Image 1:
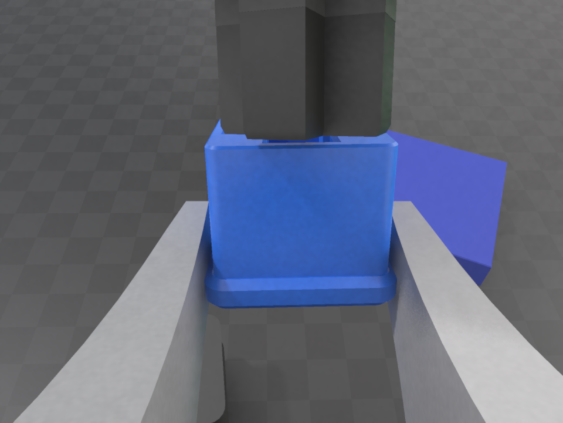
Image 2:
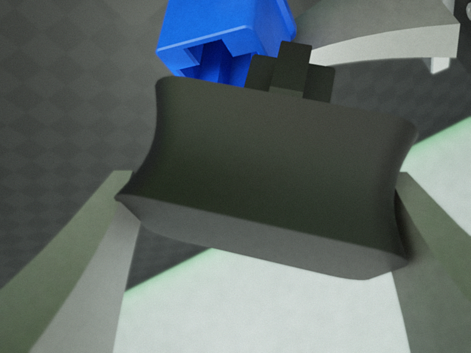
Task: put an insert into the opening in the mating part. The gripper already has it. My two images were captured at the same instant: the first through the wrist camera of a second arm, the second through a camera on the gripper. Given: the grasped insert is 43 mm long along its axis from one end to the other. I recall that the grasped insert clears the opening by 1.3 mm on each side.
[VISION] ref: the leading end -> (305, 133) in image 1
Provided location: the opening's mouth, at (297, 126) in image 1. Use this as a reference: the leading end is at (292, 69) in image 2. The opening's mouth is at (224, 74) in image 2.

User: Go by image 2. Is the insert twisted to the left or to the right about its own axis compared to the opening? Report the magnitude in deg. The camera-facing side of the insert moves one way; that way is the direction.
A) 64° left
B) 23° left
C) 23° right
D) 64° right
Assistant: C
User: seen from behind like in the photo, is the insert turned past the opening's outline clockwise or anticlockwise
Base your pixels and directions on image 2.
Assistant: clockwise
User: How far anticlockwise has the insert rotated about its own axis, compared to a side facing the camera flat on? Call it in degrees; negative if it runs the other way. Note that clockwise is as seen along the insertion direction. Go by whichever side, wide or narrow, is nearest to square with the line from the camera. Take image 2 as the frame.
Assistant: 2
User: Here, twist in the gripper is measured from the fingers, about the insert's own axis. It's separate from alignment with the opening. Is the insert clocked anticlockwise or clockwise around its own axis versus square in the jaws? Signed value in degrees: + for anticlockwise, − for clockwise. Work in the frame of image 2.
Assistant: 1
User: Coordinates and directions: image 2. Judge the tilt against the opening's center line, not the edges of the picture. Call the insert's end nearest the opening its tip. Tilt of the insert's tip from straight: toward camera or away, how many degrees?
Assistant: Toward, 3°
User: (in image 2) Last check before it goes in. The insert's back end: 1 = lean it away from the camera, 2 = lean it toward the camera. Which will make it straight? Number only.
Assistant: 2
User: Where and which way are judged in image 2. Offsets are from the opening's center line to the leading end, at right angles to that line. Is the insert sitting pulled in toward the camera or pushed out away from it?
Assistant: Pulled in toward the camera, 8 mm.
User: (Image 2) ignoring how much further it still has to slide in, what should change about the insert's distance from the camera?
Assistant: make it farther
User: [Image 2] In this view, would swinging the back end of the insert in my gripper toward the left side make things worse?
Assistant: Yes
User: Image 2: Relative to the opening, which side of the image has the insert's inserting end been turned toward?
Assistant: Right
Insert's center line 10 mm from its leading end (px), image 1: (304, 45)
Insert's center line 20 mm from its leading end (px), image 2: (276, 143)
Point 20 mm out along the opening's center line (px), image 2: (213, 141)
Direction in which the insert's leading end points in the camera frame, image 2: [0.23, -0.91, 0.35]
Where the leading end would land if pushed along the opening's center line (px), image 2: (293, 60)
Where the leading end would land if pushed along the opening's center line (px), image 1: (304, 155)
